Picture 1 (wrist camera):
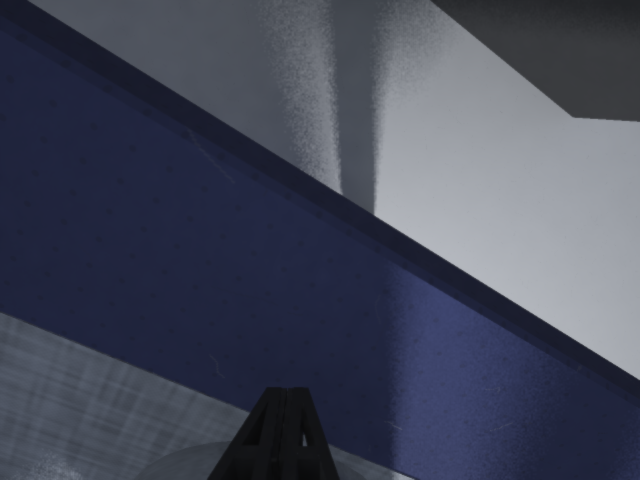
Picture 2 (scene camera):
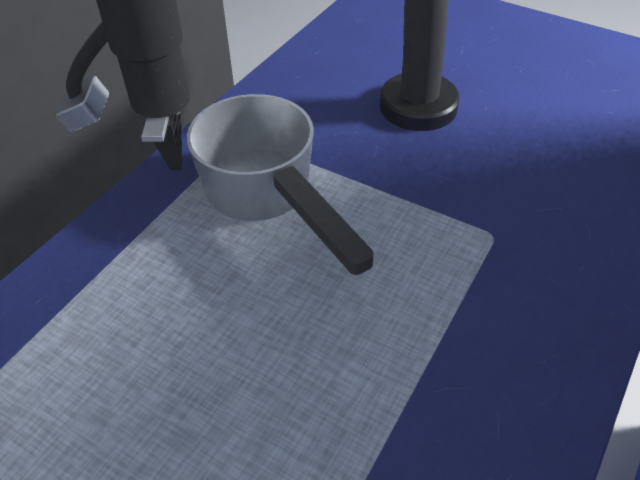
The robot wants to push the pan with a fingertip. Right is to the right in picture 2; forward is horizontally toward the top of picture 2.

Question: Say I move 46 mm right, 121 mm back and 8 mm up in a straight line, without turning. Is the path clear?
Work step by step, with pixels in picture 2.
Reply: Path of the gripper's tip: [176, 166] to [206, 248]
Height above the table: 10 mm to 18 mm
After 34 mm, a finger hits the pan at [186, 134].
Answer: No
